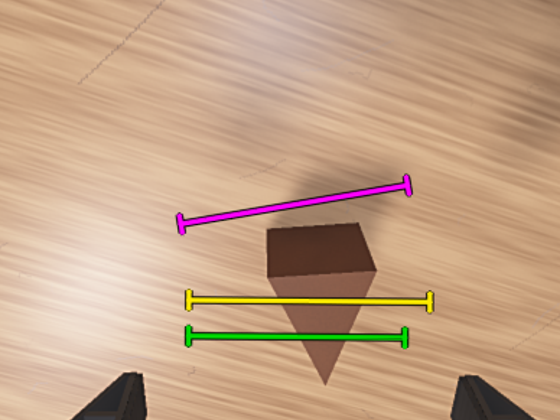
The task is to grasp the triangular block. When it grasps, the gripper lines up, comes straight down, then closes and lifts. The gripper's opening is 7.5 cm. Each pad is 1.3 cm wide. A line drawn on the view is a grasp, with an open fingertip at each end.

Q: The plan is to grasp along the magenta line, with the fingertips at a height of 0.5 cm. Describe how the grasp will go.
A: The fingers miss it, and close on air.
